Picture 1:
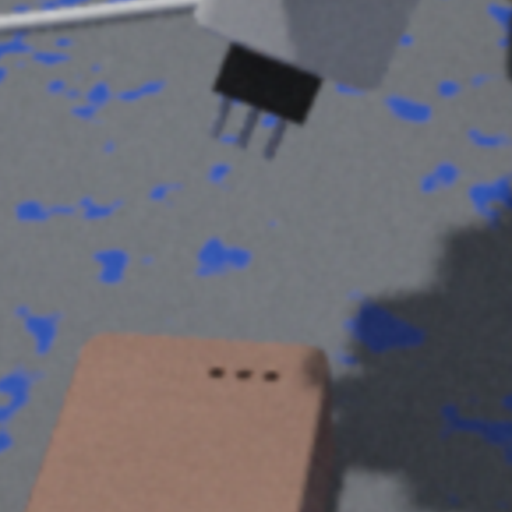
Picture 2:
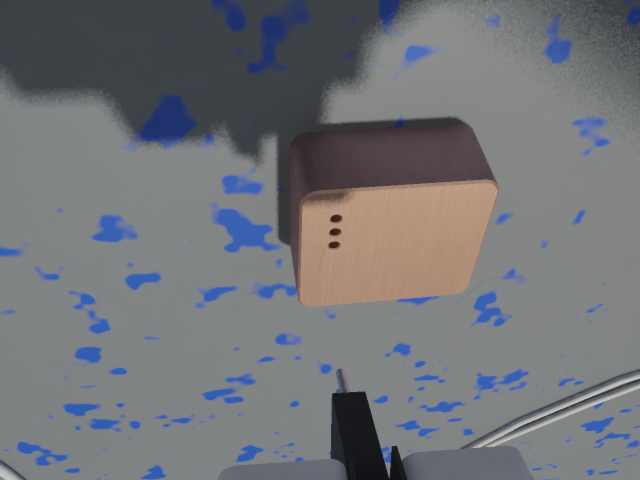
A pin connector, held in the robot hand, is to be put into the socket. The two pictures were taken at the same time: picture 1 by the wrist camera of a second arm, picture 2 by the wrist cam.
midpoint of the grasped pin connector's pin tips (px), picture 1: x=240, y=145
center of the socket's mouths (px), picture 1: x=244, y=373
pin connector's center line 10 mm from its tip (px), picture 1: x=267, y=81
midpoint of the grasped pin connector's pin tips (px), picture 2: x=340, y=392
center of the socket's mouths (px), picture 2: x=335, y=232
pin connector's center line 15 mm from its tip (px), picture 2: x=356, y=466
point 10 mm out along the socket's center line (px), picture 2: x=343, y=275
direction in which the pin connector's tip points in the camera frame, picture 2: [-0.11, -0.41, 0.90]
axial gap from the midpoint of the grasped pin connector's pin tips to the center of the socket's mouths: 33 mm
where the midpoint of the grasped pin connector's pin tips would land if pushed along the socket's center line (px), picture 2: x=312, y=229
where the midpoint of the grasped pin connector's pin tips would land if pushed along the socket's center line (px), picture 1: x=259, y=351
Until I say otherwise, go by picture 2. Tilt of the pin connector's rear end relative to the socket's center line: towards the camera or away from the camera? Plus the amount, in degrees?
towards, 23°
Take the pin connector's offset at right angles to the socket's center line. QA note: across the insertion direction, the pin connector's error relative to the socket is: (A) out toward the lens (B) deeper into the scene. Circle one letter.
A
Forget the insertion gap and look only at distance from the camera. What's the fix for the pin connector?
Move it away from the camera.
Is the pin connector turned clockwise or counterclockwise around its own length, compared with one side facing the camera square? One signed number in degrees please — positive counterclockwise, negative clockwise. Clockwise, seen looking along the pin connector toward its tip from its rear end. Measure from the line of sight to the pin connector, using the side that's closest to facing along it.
-11
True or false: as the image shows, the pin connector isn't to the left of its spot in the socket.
False
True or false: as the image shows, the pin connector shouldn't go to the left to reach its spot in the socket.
True
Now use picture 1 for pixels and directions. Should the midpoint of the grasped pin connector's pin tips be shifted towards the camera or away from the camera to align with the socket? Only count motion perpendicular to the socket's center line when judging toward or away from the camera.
towards
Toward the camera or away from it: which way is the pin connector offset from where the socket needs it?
Away
